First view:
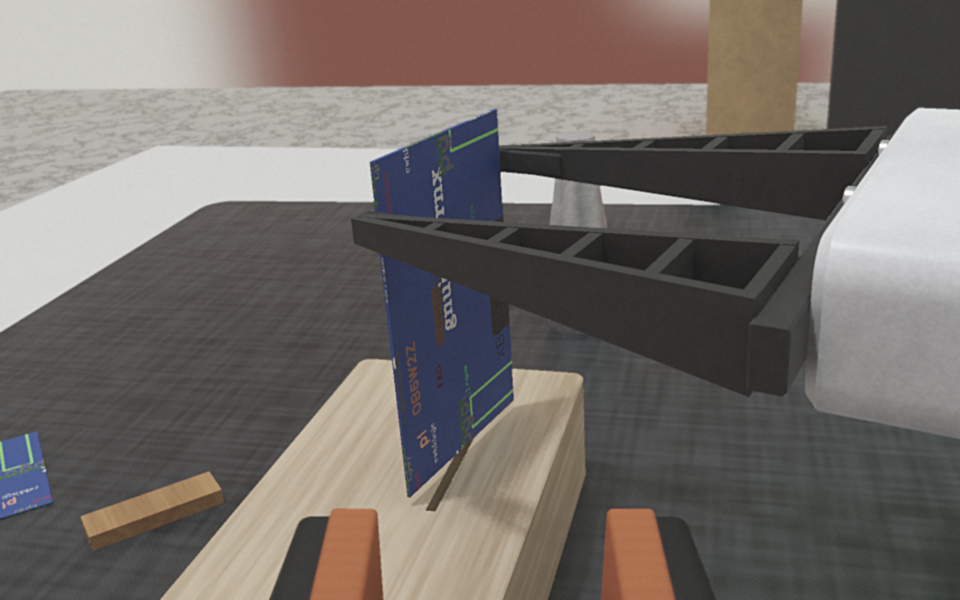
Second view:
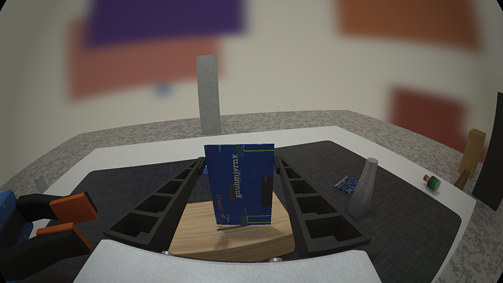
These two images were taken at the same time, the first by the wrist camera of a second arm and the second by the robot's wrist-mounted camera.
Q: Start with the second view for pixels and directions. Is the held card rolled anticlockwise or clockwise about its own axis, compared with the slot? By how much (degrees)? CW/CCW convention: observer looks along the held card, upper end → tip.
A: 15.0° clockwise
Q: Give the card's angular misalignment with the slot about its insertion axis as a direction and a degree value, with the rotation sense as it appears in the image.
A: clockwise 15.0 deg
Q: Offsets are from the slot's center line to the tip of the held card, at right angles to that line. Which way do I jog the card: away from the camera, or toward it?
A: away
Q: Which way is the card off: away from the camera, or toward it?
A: toward
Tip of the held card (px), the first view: (465, 445)
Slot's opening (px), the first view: (462, 450)
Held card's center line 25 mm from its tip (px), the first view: (458, 363)
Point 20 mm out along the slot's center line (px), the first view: (456, 385)
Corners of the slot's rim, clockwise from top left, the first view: (484, 400), (492, 401), (435, 511), (424, 509)
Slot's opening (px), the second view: (244, 225)
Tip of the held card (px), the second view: (243, 224)
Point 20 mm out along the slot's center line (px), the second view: (243, 211)
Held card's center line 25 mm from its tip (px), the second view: (242, 206)
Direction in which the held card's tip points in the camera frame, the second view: [0.02, 0.94, 0.34]
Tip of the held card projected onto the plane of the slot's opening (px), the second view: (243, 226)
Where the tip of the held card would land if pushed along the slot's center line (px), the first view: (465, 452)
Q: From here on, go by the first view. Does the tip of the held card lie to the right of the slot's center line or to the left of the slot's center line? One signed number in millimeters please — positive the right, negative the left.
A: 1
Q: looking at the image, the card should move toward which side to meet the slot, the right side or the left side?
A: the left side
